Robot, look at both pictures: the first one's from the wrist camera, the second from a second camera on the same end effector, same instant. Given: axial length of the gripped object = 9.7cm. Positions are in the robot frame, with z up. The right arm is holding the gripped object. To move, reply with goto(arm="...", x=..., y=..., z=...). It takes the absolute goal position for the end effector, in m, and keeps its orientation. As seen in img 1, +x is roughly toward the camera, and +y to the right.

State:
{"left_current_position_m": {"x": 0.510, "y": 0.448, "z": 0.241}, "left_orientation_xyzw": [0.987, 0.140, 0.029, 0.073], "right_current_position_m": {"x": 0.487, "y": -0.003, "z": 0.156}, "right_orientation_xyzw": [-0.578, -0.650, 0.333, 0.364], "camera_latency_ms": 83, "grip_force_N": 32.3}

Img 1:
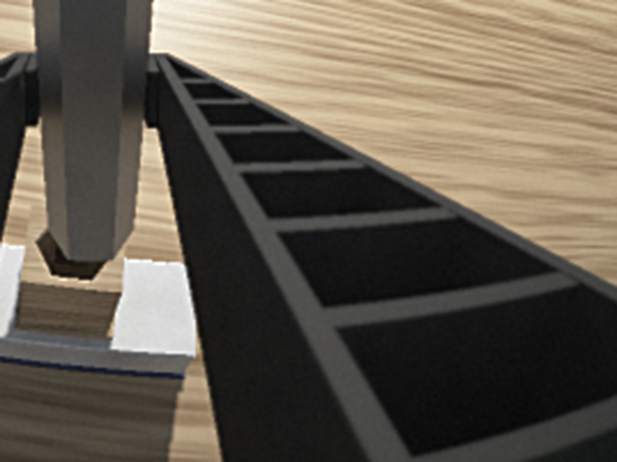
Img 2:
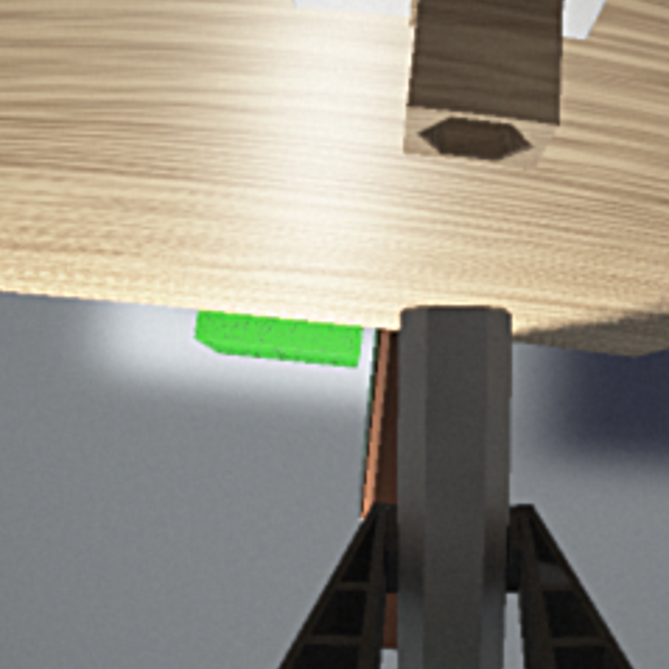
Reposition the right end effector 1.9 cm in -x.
goto(arm="right", x=0.468, y=-0.003, z=0.156)
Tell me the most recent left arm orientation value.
[0.987, 0.140, 0.029, 0.073]
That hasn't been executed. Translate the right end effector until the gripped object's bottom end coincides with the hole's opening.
goto(arm="right", x=0.470, y=-0.006, z=0.114)
